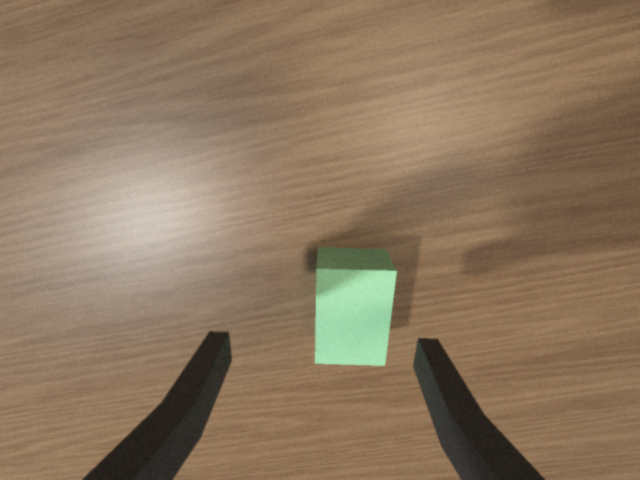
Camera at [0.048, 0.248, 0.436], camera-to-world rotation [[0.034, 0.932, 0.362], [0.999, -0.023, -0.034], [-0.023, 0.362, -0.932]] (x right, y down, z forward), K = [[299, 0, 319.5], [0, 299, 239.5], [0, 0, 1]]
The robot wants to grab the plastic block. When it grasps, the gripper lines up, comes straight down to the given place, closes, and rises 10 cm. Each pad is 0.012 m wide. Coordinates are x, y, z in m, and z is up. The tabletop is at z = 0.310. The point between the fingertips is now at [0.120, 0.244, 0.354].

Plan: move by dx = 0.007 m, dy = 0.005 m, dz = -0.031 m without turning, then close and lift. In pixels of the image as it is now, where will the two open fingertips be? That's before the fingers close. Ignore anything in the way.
[265, 310] and [406, 315]

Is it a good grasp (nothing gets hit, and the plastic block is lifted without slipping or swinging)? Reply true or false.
true

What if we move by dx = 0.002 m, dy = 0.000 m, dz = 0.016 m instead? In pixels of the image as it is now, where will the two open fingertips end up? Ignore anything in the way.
[215, 389] and [429, 396]

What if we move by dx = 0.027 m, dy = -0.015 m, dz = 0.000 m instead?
[202, 404] and [369, 410]
